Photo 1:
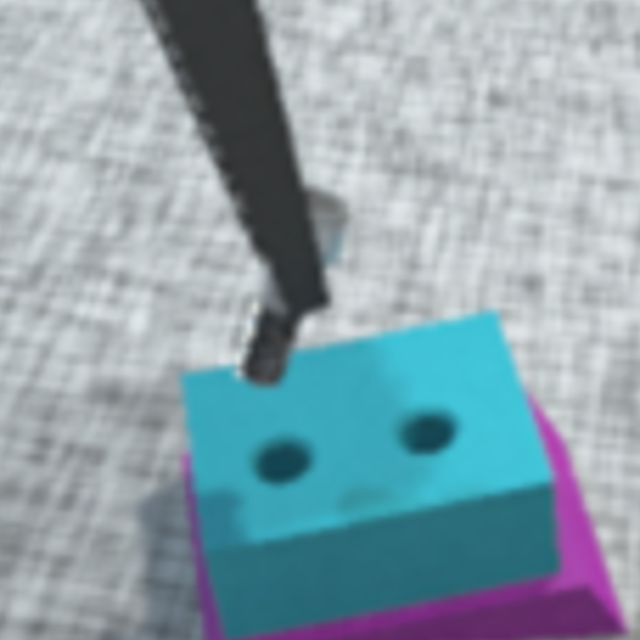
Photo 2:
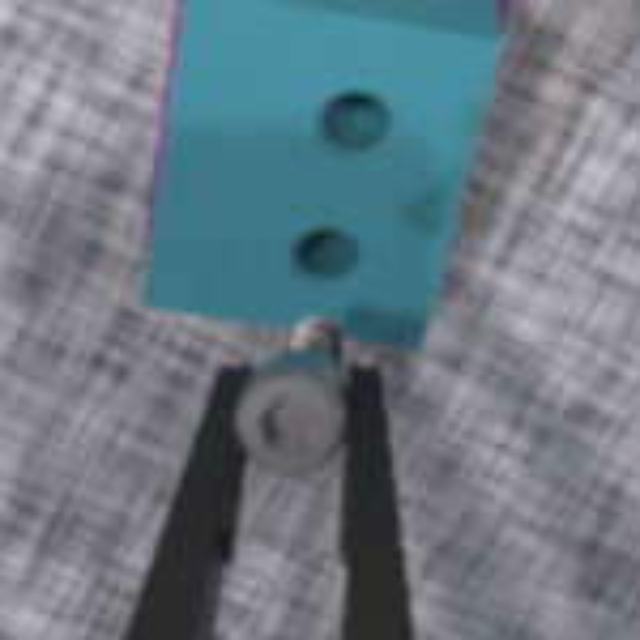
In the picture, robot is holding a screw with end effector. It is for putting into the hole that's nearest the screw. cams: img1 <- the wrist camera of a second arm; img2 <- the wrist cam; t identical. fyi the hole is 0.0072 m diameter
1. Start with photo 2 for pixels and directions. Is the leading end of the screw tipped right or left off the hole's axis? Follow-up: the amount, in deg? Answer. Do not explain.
4 deg right
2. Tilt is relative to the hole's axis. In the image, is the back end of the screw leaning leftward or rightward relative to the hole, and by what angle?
Leftward, 4°
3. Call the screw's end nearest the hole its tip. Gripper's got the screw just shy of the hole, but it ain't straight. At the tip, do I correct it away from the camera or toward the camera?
Toward
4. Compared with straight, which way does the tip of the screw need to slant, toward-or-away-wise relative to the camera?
Toward the camera
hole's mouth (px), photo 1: (281,459)
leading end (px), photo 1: (259,375)
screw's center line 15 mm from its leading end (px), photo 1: (293,266)
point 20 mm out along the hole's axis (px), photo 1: (254,334)
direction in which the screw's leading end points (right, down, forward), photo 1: [-0.24, 0.86, 0.45]
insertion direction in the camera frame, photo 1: [0.19, 0.80, 0.57]
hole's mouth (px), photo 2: (328,259)
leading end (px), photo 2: (316,346)
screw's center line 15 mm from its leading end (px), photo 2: (300,392)
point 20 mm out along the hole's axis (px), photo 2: (314,387)
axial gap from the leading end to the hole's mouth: 13.7 mm
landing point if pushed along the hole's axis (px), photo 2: (325,262)
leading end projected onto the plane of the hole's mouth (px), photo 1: (277,459)
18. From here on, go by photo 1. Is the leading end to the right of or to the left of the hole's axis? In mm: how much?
0.5 mm left
